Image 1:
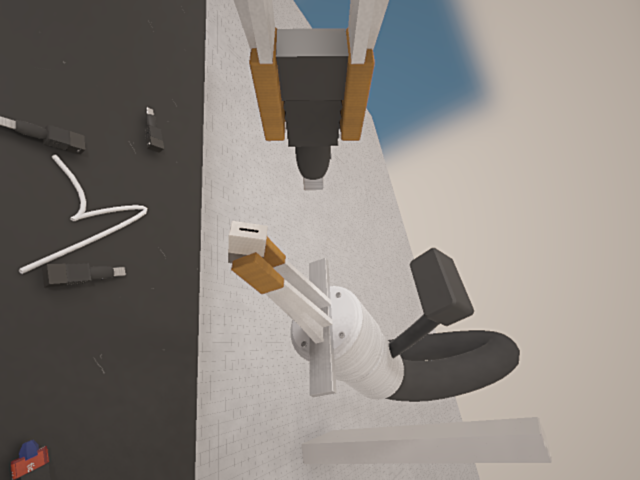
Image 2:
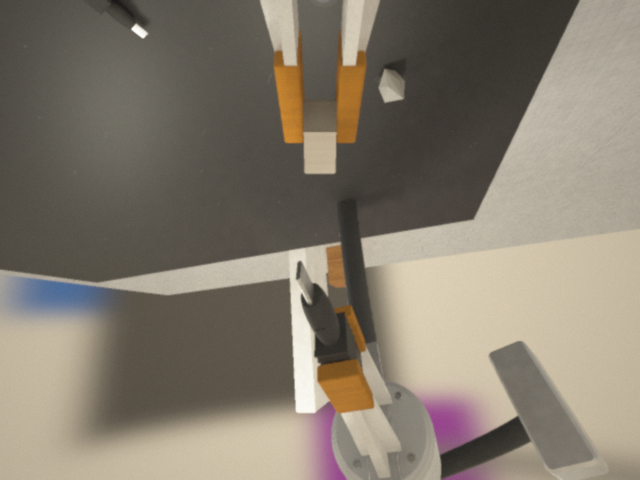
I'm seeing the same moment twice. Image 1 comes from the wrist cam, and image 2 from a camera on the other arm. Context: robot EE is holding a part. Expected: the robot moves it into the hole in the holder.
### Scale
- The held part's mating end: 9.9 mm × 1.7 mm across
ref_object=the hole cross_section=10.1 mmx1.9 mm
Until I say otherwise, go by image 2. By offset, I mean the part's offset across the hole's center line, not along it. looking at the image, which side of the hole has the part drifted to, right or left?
left
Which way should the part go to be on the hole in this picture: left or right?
right
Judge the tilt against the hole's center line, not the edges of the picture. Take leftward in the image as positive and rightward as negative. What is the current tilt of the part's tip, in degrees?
18°
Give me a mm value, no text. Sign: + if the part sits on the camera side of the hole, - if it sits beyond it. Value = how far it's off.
28.9
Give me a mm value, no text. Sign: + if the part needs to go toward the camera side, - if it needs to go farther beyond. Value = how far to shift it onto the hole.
-28.9
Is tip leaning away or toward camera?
toward
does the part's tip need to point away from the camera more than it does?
yes
